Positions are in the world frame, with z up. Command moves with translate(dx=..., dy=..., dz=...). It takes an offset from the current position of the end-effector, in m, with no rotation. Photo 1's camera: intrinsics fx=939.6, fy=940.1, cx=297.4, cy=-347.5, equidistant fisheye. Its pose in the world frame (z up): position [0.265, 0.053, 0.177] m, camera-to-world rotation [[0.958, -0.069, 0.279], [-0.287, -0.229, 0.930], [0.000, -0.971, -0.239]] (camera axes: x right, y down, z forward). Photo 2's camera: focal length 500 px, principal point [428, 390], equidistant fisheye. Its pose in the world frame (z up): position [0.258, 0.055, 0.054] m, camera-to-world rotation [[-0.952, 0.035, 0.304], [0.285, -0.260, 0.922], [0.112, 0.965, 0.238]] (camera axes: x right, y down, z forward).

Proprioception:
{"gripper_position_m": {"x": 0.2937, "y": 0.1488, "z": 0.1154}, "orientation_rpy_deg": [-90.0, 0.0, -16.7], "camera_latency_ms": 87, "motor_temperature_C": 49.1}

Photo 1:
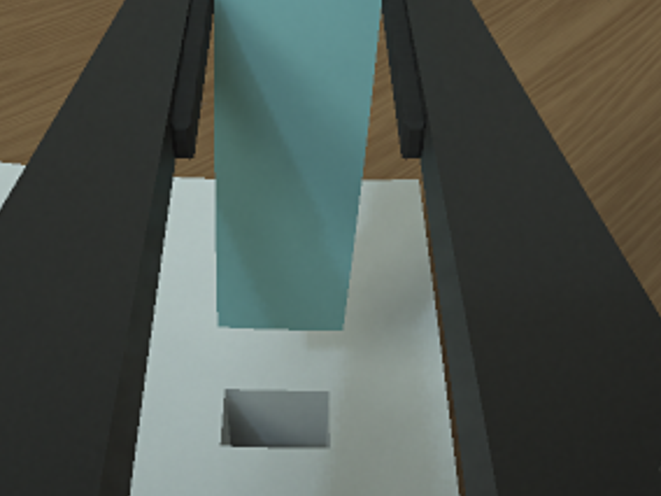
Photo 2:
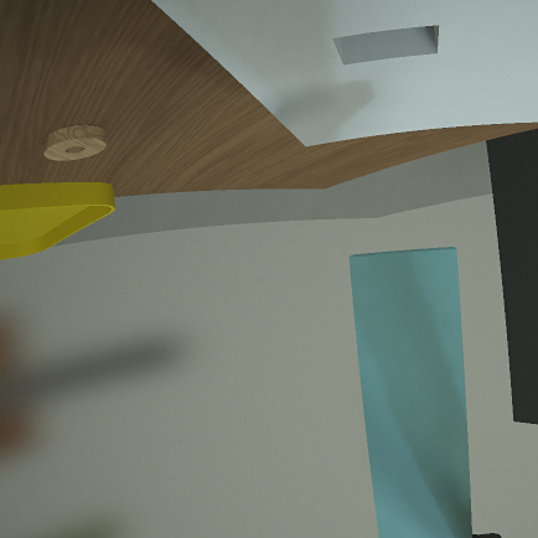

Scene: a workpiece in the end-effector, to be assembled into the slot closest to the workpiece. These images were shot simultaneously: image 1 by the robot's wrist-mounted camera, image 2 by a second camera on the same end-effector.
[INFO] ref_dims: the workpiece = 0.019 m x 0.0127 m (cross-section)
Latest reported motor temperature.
49.1 C
